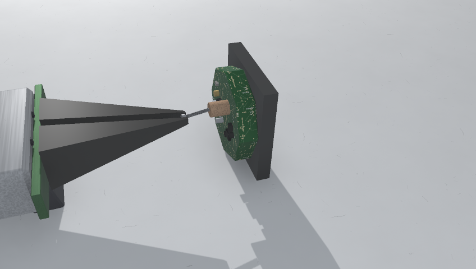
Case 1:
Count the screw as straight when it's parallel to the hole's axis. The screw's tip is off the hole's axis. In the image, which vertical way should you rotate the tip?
Down
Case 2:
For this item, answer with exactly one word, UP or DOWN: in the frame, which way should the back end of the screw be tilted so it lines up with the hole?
UP
